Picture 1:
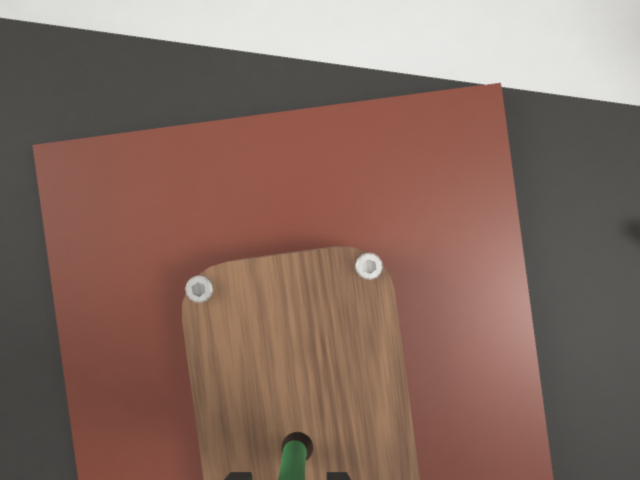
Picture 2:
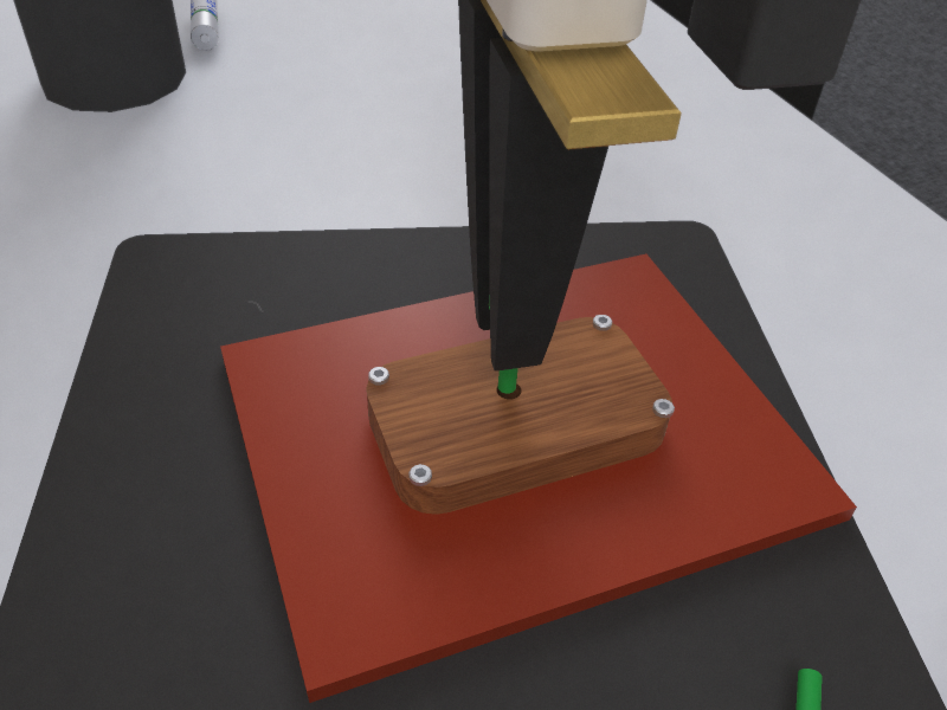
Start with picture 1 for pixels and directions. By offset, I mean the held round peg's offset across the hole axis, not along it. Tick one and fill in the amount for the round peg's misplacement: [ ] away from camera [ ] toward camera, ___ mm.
Away from camera, 0.6 mm
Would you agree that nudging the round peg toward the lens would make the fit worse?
No
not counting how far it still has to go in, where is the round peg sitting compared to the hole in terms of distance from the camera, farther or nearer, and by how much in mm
farther, 0.6 mm
